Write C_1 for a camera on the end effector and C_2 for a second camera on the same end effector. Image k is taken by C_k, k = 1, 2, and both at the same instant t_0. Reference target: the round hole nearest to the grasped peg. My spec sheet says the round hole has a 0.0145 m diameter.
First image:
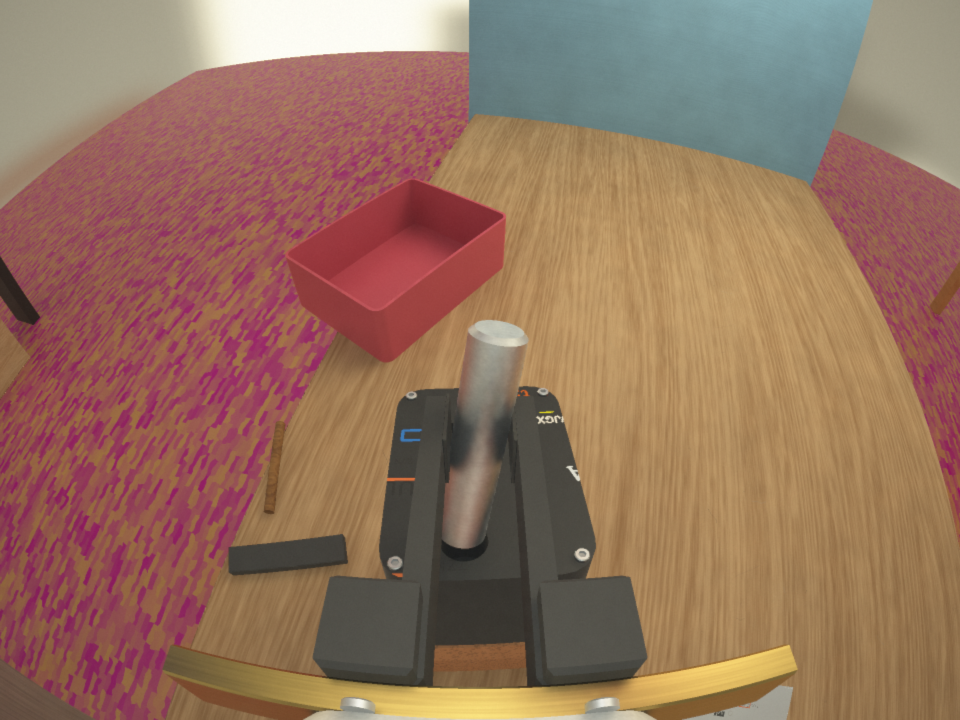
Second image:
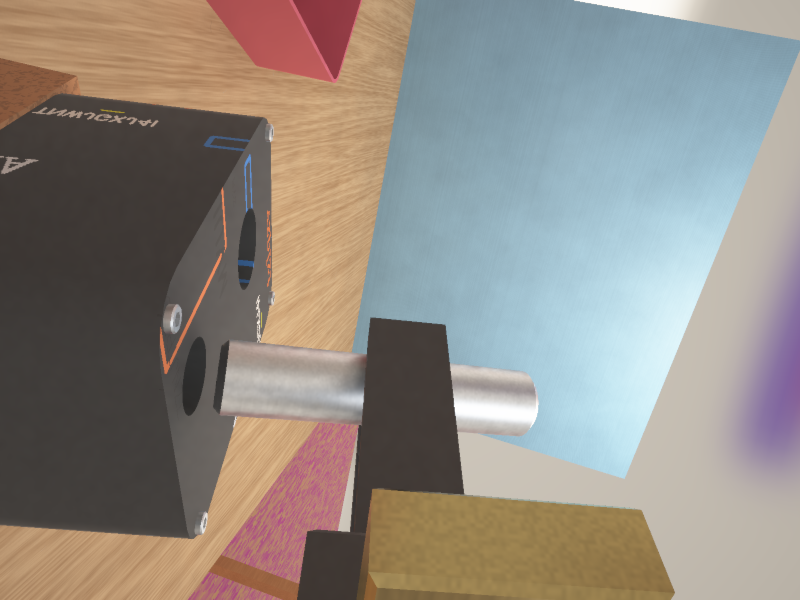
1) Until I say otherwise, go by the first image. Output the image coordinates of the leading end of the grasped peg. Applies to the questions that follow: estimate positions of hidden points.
x=461, y=534
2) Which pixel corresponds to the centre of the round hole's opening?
x=463, y=541
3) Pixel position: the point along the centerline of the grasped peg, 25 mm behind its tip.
x=473, y=467
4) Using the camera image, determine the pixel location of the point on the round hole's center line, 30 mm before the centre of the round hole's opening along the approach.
x=461, y=474
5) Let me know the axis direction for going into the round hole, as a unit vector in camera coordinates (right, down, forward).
[0.00, 0.83, 0.55]
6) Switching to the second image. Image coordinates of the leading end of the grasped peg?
x=217, y=376
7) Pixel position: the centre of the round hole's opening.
x=195, y=375
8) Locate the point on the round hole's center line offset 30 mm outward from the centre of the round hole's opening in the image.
x=357, y=390
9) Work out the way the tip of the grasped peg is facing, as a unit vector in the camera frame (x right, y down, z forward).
[-0.95, -0.13, -0.29]
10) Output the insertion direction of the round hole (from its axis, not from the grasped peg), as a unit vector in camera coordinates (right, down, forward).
[-0.99, -0.10, -0.07]
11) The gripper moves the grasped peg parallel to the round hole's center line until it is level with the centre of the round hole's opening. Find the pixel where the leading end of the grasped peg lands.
x=194, y=374
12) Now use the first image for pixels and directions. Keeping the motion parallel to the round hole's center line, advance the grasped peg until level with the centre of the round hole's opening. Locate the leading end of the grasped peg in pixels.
x=461, y=542
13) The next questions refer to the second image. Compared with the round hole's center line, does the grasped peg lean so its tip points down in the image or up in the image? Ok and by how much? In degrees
0°
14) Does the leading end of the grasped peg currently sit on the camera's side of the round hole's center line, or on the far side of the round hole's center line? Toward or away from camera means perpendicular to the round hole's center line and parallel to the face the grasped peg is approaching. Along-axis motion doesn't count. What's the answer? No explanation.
camera's side
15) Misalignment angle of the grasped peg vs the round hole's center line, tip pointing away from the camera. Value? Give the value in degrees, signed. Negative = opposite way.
-13
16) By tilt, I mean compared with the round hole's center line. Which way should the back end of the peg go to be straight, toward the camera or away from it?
Toward the camera, by 13°.
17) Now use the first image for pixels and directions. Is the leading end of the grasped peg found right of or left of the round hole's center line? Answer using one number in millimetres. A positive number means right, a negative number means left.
-1
